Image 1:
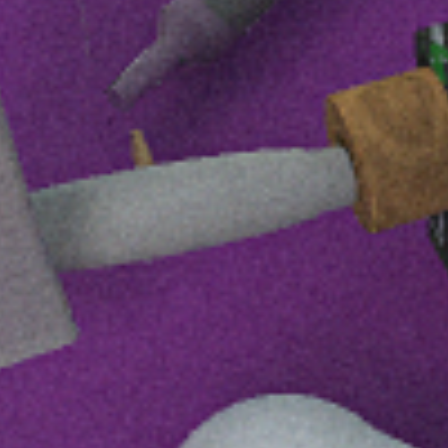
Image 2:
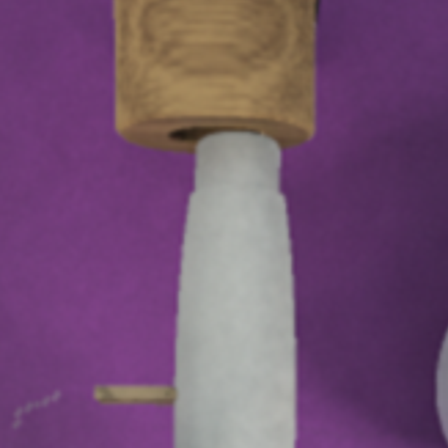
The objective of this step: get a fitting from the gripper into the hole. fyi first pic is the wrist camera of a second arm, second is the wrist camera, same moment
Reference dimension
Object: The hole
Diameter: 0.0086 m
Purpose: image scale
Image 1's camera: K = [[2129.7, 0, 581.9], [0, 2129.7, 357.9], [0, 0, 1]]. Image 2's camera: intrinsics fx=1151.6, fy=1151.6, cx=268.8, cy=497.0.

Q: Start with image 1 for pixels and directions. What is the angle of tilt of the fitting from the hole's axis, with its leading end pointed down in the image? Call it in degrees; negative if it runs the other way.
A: 6
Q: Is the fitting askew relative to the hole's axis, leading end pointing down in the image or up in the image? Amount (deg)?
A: 6° down
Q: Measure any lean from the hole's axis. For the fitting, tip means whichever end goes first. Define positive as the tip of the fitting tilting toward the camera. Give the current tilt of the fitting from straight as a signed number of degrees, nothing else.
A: -6
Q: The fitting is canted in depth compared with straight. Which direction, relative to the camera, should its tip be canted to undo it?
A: Toward the camera
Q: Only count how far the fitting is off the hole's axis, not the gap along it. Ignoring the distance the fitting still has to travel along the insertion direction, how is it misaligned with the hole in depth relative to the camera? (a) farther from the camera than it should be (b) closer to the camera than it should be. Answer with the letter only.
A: b
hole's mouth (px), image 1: (348, 165)
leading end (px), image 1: (346, 175)
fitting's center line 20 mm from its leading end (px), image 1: (192, 204)
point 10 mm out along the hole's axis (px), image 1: (273, 188)
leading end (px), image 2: (238, 146)
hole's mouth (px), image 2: (215, 136)
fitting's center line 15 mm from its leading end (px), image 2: (236, 304)
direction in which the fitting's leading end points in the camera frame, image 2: [0.01, -1.00, 0.05]
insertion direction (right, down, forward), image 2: [0.00, -0.99, -0.10]
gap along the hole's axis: 1.0 mm
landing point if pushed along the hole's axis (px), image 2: (238, 135)
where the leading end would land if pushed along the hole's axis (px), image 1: (353, 173)
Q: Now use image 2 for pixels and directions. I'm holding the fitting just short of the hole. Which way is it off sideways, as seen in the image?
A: Right.
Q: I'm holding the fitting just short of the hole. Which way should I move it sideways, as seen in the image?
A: Left.
